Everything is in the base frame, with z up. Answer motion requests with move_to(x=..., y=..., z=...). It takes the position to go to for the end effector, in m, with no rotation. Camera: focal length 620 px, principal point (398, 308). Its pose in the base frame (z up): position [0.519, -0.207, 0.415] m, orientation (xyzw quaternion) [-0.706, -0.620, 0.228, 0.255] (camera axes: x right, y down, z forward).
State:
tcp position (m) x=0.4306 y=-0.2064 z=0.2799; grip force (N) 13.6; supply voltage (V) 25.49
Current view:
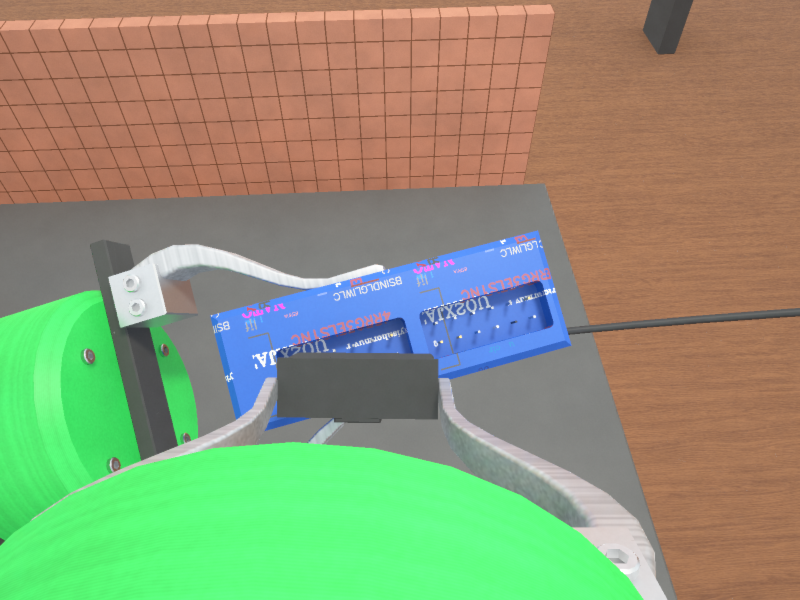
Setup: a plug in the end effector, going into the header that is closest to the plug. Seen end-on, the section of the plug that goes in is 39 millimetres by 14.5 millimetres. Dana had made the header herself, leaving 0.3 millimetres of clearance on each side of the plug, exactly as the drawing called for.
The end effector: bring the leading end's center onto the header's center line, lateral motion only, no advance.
move_to(x=0.4252, y=-0.2109, z=0.2837)
